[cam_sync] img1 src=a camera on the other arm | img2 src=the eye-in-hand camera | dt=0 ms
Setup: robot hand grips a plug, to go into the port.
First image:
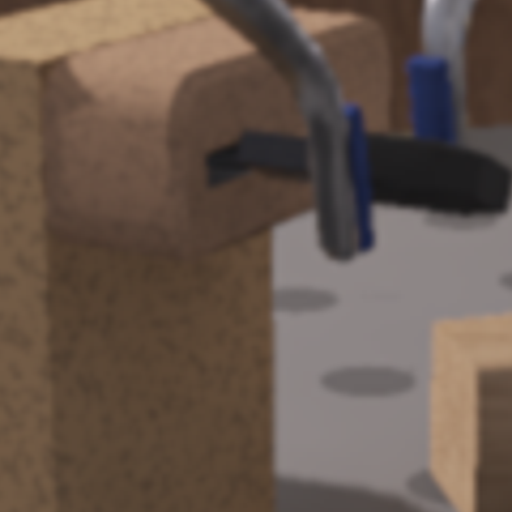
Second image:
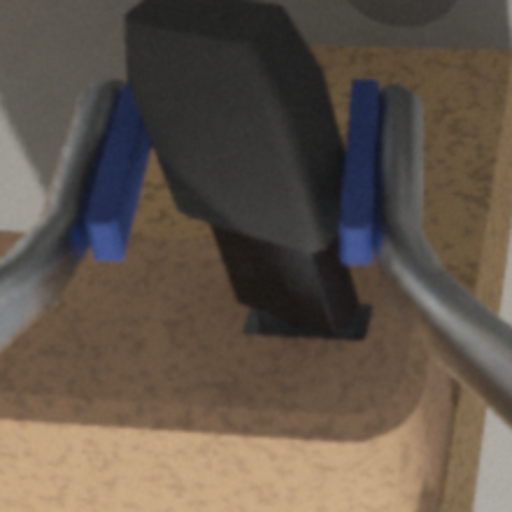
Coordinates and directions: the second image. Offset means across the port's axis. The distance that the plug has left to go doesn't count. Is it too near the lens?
Yes
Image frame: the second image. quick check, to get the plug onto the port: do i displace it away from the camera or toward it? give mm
away from the camera, 1.4 mm
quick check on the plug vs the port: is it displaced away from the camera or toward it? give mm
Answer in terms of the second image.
toward the camera, 1.4 mm
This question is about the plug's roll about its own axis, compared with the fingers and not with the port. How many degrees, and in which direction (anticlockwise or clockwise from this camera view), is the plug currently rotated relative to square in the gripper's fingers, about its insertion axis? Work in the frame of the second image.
31°, clockwise
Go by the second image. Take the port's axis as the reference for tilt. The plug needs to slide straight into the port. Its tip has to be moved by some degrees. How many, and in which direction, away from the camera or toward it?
4 degrees, away from the camera.
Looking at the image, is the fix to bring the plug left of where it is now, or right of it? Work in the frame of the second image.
The fix is to bring it right.
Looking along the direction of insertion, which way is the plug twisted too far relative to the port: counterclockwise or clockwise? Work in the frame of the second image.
clockwise
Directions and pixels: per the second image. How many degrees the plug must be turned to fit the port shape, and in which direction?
23° counterclockwise
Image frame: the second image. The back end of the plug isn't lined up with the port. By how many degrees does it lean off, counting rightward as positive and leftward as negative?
-5°
